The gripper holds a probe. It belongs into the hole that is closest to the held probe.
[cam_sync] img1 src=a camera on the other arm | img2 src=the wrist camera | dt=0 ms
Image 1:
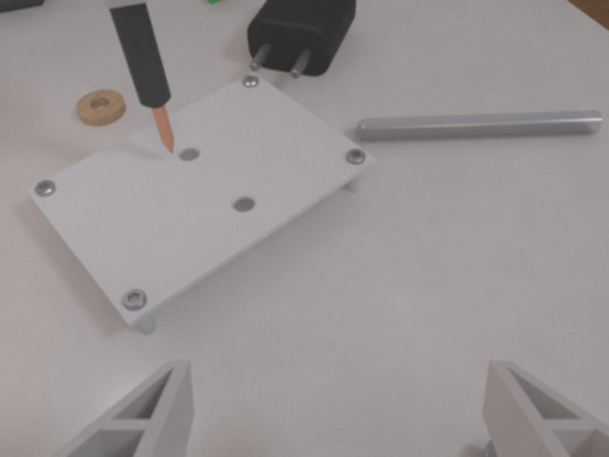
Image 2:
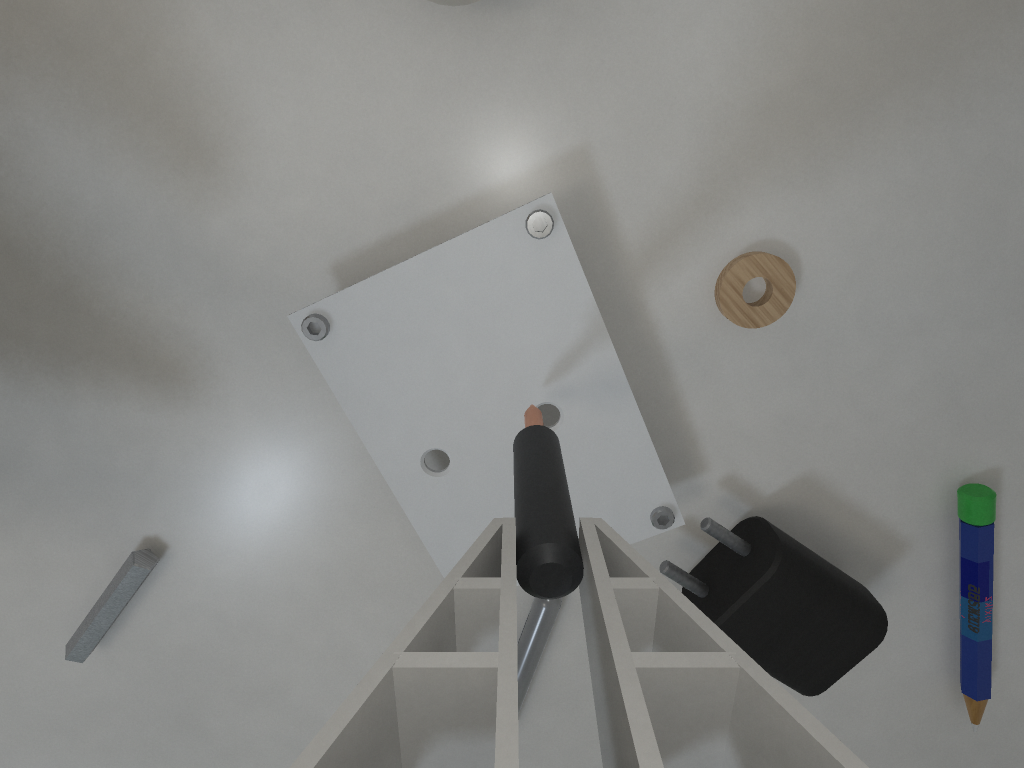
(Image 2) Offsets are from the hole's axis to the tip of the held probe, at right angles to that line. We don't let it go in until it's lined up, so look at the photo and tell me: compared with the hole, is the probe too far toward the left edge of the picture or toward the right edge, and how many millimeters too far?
Toward the left edge, 3.6 mm
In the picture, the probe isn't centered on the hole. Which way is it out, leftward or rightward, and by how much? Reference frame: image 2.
Leftward, 3.6 mm
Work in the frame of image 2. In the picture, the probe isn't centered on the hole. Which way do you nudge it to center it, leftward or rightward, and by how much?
Rightward, 3.6 mm
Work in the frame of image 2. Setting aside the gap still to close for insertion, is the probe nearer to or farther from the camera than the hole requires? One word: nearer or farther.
nearer
